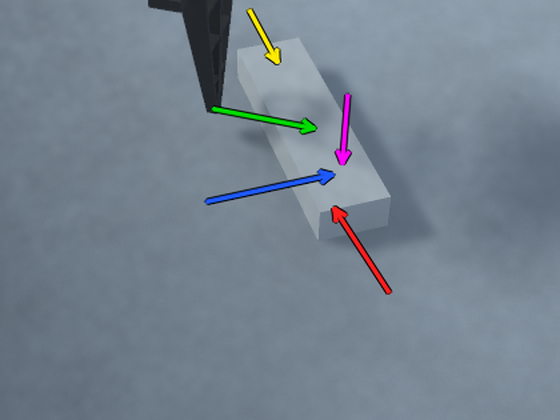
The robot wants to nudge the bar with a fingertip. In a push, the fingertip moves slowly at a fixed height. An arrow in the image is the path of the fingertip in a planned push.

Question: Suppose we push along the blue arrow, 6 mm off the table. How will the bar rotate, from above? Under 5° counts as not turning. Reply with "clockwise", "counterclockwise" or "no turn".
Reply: counterclockwise

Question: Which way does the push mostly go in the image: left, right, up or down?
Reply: right
